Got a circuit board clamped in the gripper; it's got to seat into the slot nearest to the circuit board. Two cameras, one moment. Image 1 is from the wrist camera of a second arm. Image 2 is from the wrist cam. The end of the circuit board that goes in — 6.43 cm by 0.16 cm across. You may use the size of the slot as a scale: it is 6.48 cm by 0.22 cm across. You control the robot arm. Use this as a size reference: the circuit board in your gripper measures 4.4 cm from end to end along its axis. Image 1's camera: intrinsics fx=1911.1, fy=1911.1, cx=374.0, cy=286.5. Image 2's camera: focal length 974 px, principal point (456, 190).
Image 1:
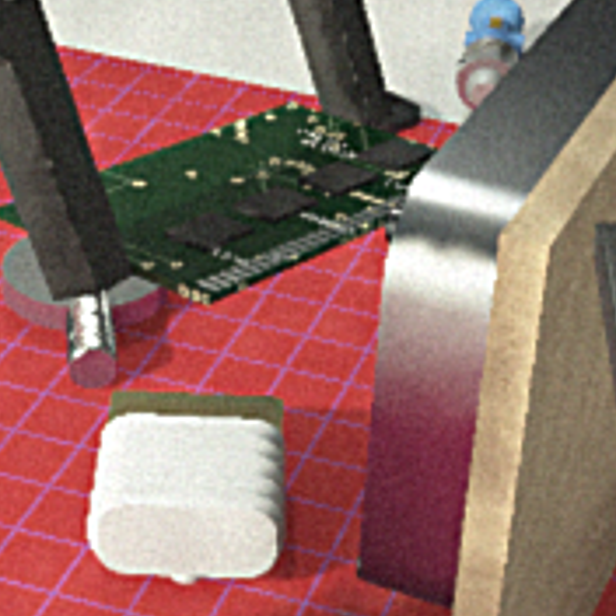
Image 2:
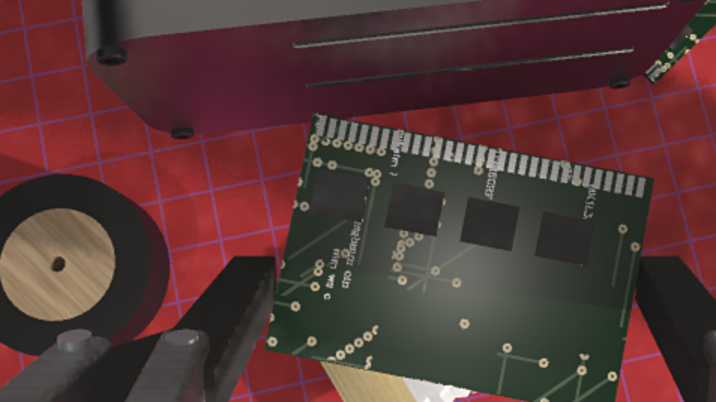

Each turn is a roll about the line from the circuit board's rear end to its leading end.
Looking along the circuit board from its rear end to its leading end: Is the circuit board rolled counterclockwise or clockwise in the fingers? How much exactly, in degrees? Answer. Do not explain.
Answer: 0 degrees
